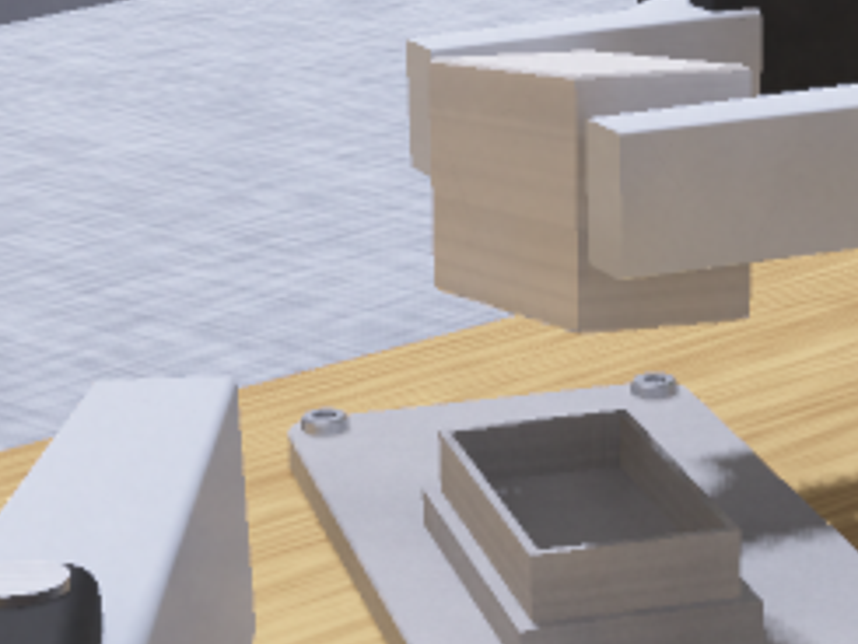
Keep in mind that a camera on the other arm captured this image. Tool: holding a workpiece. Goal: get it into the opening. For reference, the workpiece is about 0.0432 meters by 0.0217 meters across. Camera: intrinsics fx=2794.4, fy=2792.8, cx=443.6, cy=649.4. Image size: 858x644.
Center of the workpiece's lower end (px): (584,304)
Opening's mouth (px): (581,477)
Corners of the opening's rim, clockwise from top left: (449,431), (619,413), (727,527), (537,550)
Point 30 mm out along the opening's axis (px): (576,235)
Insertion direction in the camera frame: [0.04, 0.92, 0.39]
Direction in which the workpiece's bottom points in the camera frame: [0.02, 0.97, 0.26]
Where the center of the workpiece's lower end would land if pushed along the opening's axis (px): (588,462)
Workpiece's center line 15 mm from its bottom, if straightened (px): (582,181)
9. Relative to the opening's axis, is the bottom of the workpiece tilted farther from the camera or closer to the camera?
Closer
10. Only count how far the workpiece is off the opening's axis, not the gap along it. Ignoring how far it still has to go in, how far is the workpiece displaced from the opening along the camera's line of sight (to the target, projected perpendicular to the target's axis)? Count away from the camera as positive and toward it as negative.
+5 mm
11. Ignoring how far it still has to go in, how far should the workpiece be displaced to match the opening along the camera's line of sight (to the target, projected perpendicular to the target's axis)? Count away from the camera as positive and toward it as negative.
-5 mm
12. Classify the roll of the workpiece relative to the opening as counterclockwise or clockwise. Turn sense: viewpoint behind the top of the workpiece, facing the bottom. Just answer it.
Counterclockwise
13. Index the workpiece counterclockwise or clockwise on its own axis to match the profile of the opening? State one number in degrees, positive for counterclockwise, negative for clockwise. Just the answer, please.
-9
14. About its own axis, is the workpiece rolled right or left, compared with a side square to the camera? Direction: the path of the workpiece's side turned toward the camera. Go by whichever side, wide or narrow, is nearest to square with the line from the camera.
Right
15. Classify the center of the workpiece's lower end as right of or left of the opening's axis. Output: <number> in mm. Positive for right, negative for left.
1
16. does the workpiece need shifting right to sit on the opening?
no
